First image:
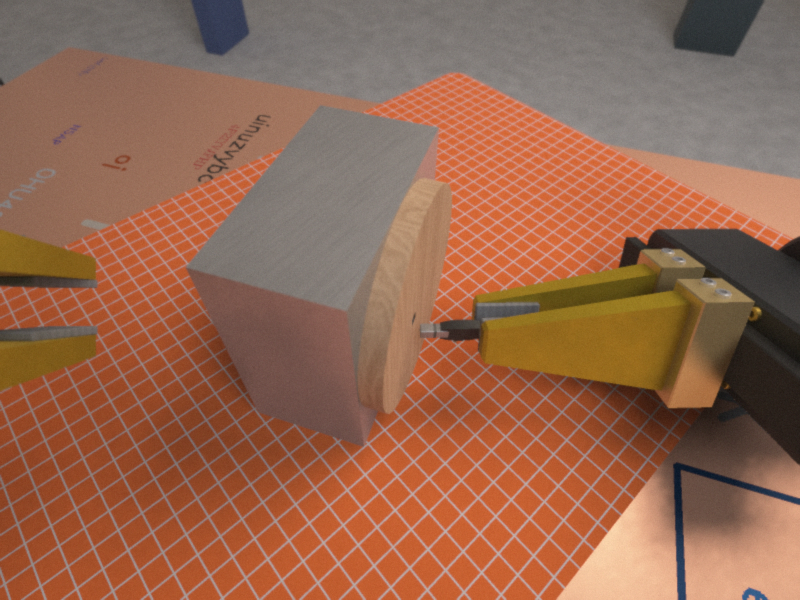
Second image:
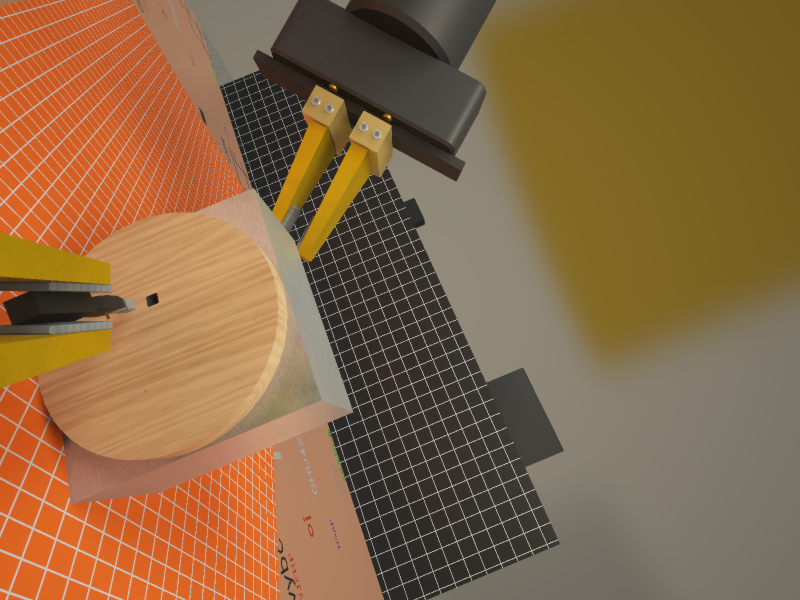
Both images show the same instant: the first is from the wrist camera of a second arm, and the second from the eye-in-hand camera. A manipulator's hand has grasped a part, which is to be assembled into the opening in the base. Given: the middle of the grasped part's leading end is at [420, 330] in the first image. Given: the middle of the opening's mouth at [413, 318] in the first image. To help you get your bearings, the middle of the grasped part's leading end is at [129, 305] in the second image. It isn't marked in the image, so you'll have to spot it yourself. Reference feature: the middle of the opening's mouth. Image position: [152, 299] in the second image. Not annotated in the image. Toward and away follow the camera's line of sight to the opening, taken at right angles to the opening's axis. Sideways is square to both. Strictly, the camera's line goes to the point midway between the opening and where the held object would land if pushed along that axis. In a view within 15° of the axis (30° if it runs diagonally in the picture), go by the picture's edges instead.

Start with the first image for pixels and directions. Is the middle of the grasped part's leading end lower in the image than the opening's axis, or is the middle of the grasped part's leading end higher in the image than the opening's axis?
lower
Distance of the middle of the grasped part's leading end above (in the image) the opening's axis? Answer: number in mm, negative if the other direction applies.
-3.8
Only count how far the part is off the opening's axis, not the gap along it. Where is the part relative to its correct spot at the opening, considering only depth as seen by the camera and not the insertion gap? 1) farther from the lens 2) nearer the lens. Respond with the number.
1
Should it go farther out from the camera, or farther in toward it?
Farther in toward the camera, 5.9 mm.
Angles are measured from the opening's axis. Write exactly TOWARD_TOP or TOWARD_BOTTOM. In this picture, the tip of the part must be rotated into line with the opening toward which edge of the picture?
TOWARD_TOP
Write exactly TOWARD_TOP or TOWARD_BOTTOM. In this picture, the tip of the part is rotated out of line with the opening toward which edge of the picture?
TOWARD_BOTTOM
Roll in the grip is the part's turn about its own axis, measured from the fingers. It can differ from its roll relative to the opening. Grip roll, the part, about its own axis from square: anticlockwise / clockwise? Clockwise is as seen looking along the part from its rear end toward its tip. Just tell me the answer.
anticlockwise
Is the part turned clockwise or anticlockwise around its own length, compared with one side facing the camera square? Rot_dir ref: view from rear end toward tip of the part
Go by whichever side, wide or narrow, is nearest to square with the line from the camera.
clockwise
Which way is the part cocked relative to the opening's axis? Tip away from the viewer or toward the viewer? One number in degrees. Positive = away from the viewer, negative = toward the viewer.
-12
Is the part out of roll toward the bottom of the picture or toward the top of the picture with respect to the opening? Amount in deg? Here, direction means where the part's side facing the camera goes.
0°
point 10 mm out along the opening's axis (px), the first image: [440, 325]
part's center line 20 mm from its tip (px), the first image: [472, 330]
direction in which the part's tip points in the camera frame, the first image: [-1.00, 0.01, -0.03]
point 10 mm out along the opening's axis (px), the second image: [133, 290]
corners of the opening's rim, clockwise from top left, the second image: [145, 296], [156, 292], [159, 302], [147, 307]
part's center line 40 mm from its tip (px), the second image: [37, 307]
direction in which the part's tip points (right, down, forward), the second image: [0.00, 0.00, 1.00]
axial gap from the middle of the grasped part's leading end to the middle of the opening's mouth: 2.7 mm
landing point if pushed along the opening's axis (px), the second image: [134, 308]
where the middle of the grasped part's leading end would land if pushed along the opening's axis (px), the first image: [413, 329]
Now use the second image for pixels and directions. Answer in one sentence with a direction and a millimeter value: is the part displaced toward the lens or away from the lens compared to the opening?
It is displaced 4.7 mm away from the lens.
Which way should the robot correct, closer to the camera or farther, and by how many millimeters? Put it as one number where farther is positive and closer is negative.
-4.7 mm
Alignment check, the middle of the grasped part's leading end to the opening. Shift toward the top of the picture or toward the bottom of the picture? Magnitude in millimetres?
up, 5.2 mm
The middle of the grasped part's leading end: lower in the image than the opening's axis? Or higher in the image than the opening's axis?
lower
